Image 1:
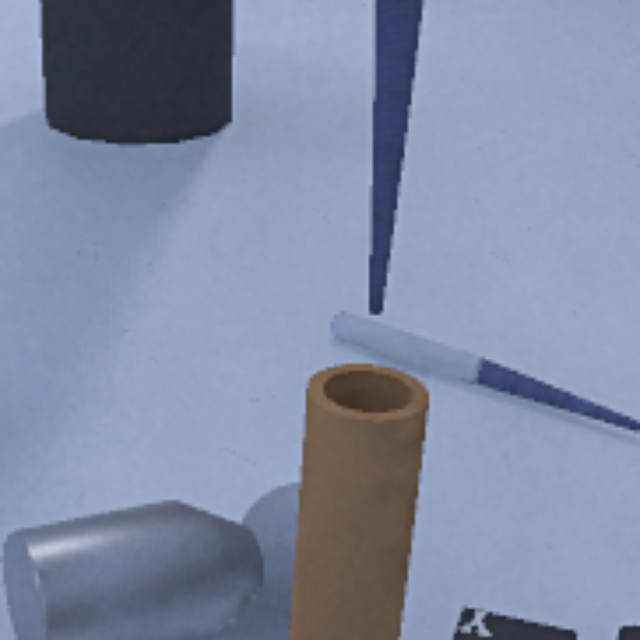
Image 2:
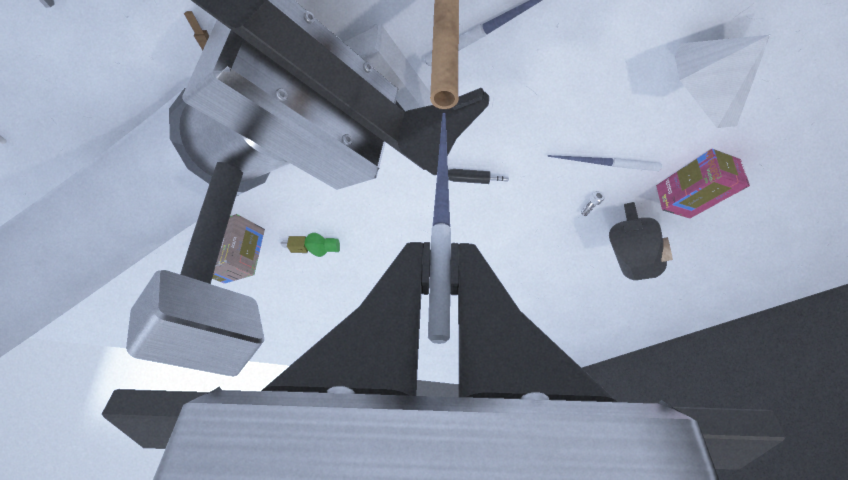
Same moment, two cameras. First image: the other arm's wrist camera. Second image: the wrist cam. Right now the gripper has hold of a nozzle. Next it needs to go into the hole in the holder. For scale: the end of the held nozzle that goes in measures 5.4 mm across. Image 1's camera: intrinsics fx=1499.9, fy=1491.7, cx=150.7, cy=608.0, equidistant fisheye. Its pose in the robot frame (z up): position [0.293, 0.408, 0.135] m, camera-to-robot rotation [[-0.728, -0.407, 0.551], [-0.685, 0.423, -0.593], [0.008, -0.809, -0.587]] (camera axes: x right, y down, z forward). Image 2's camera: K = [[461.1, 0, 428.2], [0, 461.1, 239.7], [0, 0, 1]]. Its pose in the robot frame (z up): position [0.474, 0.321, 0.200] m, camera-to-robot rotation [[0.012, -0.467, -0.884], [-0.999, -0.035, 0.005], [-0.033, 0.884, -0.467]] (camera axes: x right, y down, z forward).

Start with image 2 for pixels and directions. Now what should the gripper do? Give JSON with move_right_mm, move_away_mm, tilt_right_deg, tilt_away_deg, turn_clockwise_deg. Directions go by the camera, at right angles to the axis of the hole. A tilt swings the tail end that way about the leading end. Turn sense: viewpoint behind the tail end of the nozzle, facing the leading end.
{"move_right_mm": 0.0, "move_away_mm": 0.0, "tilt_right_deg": 0, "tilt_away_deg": 0, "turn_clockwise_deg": 0}
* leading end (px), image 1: [375, 312]
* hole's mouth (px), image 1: [368, 391]
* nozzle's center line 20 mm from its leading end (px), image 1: [394, 68]
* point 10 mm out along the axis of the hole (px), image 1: [378, 278]
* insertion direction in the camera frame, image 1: [-0.01, 0.81, 0.59]
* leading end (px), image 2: [444, 113]
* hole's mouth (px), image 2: [444, 98]
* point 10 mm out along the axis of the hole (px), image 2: [443, 120]
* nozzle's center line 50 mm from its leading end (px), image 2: [441, 242]
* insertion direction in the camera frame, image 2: [0.03, -0.88, 0.47]
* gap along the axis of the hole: 7 mm
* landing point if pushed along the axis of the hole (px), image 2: [444, 98]
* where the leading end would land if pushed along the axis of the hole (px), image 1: [368, 391]
